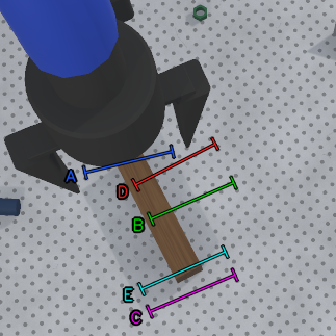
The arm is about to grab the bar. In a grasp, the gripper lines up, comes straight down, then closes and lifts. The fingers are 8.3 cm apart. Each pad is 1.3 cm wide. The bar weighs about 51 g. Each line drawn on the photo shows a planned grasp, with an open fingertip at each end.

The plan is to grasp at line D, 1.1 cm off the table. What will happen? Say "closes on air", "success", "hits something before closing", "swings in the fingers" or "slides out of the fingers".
hits something before closing
